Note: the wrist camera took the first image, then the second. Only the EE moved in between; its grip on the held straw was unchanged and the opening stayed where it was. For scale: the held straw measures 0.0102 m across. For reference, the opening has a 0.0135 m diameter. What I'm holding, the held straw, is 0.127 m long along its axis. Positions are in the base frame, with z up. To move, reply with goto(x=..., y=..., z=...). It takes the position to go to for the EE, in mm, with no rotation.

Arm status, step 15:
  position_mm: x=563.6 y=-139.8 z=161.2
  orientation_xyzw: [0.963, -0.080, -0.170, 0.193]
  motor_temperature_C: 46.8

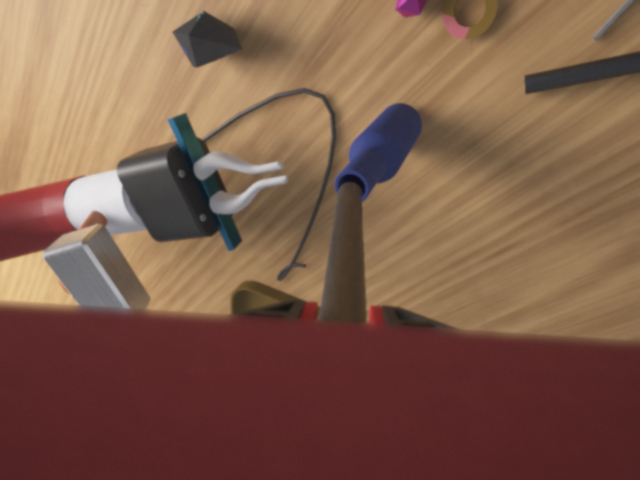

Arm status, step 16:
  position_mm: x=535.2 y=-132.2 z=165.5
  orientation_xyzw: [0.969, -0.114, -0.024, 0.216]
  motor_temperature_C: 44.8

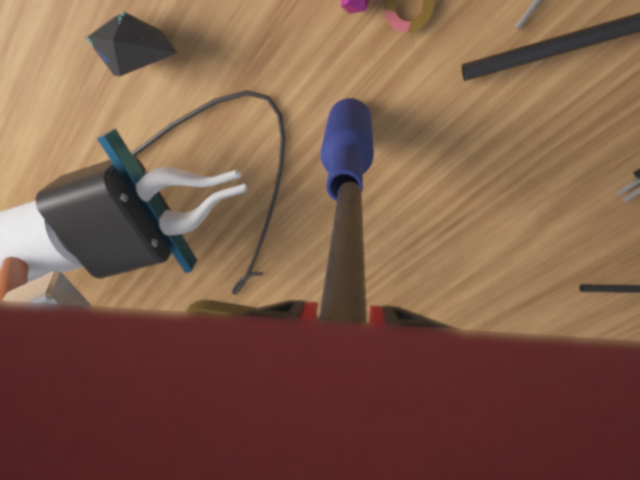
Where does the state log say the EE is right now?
x=535.2 y=-132.2 z=165.5

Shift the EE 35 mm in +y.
goto(x=535.2, y=-97.2, z=165.5)

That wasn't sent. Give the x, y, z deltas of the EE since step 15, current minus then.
x=-28.4 y=7.6 z=4.3

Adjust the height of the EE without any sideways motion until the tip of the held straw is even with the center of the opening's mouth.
goto(x=535.2, y=-132.2, z=155.1)
